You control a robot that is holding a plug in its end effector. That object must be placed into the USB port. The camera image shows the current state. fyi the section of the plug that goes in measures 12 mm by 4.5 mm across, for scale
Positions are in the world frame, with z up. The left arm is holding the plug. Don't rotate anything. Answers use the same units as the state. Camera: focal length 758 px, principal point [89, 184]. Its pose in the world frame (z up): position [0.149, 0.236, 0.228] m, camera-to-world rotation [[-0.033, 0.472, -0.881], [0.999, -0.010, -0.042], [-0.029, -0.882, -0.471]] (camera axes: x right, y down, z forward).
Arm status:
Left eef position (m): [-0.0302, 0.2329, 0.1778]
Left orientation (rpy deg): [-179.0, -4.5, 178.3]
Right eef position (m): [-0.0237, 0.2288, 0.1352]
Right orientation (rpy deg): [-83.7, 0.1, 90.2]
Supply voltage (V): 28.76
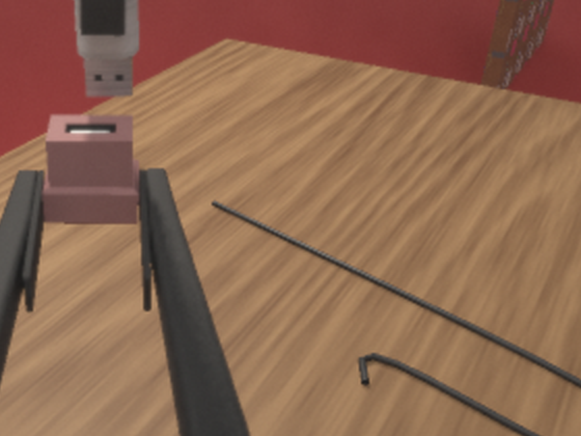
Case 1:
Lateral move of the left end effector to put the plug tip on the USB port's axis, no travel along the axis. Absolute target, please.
[-0.0167, 0.2282, 0.1767]
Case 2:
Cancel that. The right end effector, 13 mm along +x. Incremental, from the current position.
[0.0130, 0.0000, 0.0000]
